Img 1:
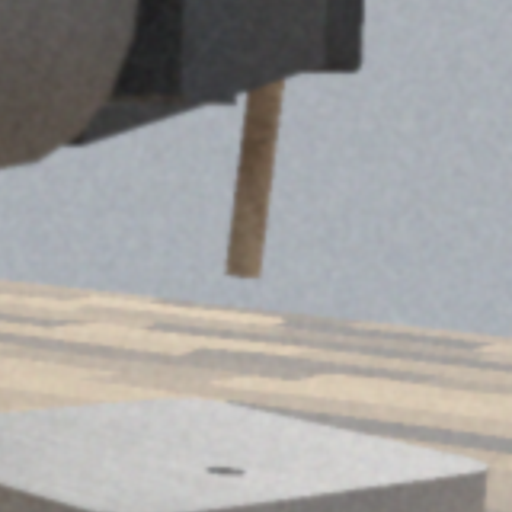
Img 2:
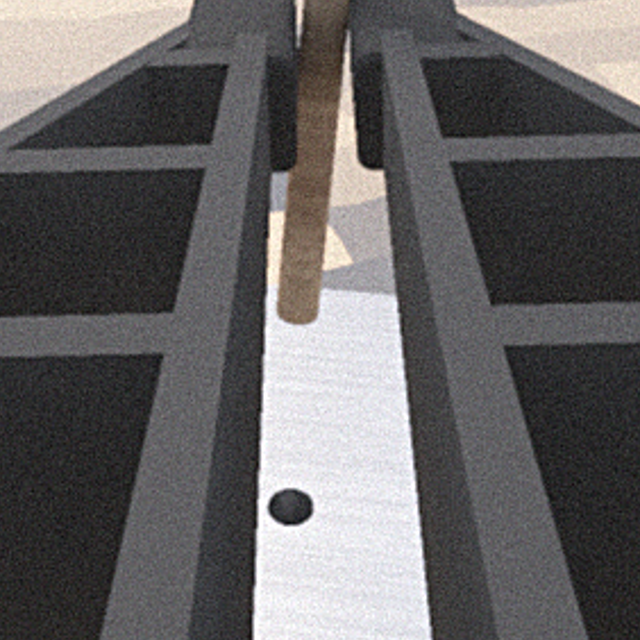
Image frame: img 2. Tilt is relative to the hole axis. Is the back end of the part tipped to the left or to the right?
right
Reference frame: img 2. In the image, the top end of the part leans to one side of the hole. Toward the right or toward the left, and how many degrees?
Toward the right, 4°
